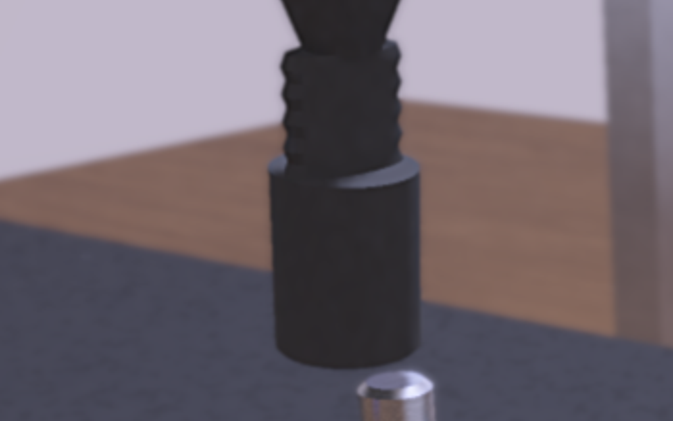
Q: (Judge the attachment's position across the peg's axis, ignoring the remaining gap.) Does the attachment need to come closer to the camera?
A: Yes.
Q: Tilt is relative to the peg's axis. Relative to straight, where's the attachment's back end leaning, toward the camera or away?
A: It's leaning toward the camera.
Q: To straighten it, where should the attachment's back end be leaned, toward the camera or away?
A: It should be leaned away from the camera.
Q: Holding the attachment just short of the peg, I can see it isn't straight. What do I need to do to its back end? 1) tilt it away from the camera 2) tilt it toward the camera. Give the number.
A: 1
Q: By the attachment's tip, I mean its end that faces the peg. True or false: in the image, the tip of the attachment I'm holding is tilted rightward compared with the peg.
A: False
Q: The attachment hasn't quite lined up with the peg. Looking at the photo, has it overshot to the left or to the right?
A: It has overshot to the left.
